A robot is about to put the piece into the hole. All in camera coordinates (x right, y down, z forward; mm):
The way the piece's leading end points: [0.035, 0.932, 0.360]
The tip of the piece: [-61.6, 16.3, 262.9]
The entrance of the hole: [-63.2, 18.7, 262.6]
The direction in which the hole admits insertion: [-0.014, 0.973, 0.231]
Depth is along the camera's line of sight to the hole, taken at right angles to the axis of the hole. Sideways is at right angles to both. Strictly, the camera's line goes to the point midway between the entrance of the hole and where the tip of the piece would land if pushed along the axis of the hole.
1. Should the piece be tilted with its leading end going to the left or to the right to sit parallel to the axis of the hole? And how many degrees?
left, 4.6°
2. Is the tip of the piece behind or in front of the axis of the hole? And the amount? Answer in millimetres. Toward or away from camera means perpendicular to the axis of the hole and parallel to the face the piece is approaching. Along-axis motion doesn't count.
behind, 0.4 mm
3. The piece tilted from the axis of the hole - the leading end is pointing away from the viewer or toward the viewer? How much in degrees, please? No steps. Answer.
away, 6.9°
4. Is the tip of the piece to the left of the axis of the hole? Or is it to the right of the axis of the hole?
right
